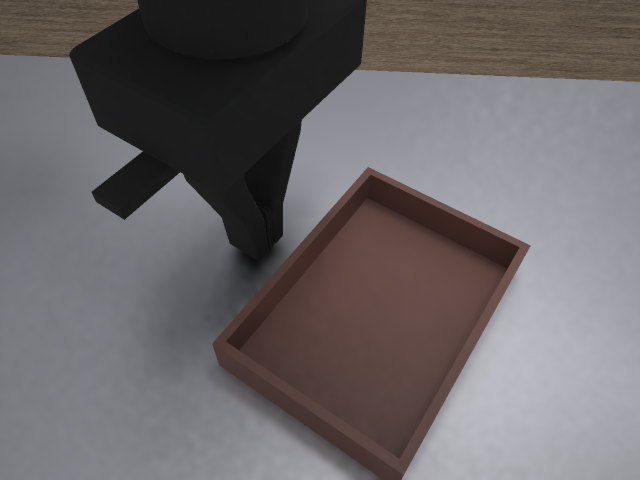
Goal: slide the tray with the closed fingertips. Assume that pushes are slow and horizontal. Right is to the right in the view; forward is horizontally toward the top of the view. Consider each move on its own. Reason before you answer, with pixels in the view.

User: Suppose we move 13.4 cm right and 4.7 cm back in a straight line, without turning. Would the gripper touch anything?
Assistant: Path of the gripper's tip: (256, 238) to (536, 320)
Height above the table: 0.5 cm to 0.5 cm
After 1.9 cm, a finger hits the tray at (311, 232).
Answer: Yes.

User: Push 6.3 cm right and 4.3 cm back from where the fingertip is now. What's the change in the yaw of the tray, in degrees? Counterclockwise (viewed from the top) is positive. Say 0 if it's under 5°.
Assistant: Center of mass: (379, 307)
Path: (256, 238) to (384, 312)
The line of the push goes through the center of mass.
That leaves almost no lever to turn it.
Answer: 0

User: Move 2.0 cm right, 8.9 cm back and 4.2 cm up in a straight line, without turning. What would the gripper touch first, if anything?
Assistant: Path of the gripper's tip: (256, 238) to (286, 367)
Height above the table: 0.5 cm to 4.7 cm
After 2.7 cm, a finger hits the tray at (281, 265).
Answer: The tray

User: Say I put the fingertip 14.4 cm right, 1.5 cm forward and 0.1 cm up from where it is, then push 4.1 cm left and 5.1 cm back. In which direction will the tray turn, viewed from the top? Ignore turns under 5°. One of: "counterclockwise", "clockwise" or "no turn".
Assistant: Center of mass: (379, 307)
Path: (528, 217) to (467, 299)
Looking along the push, its line passes 3.0 cm left of the center of mass.
Pushing on the left turns it clockwise.
Answer: clockwise

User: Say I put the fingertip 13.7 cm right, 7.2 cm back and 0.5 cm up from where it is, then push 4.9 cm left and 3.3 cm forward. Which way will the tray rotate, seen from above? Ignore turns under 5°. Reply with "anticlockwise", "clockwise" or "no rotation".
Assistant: Center of mass: (379, 307)
Path: (562, 367) to (438, 299)
Looking along the push, its line passes 1.8 cm right of the center of mass.
Pushing on the right turns it counterclockwise.
Answer: anticlockwise

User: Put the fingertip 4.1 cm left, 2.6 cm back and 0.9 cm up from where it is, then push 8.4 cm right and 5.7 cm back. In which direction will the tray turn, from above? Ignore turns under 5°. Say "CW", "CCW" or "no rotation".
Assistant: Center of mass: (379, 307)
Path: (163, 269) to (343, 386)
Looking along the push, its line passes 4.4 cm right of the center of mass.
Pushing on the right turns it counterclockwise.
Answer: CCW
